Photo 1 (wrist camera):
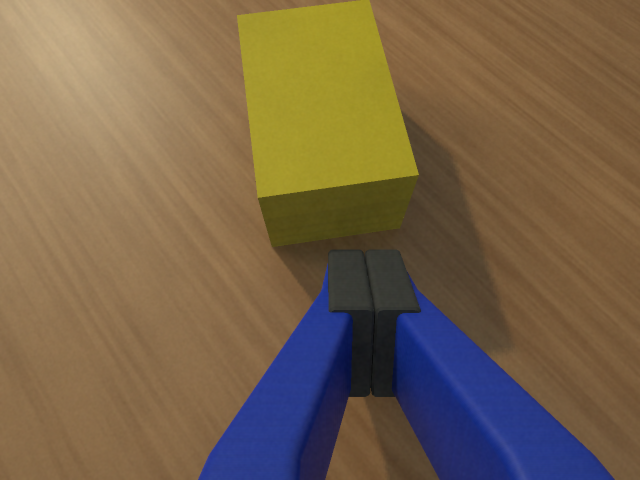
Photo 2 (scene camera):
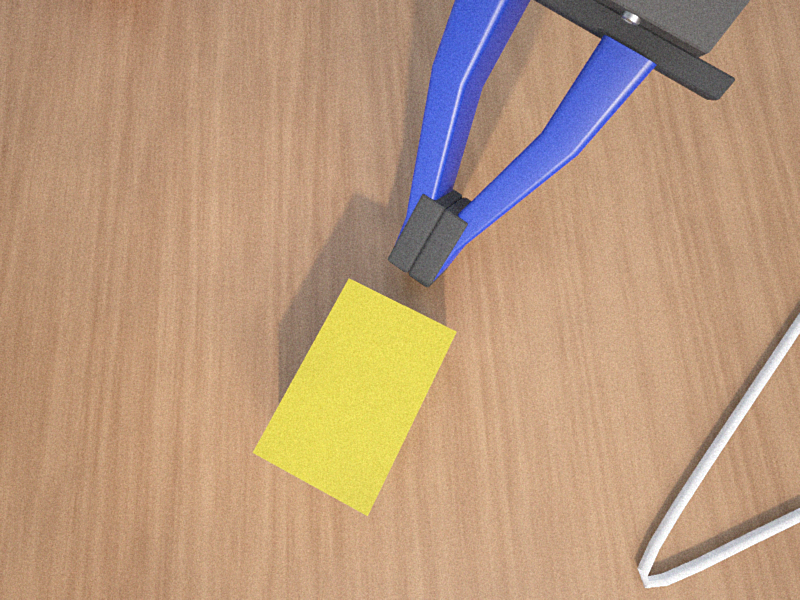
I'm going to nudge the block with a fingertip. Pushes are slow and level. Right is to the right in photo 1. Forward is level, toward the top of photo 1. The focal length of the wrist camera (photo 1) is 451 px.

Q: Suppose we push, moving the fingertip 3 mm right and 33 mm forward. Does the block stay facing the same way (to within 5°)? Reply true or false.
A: false

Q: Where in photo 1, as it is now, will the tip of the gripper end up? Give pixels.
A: [370, 183]

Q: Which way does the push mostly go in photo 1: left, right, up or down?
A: up

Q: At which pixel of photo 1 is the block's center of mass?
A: [320, 124]

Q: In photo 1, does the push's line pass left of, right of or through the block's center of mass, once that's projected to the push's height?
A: Right of it
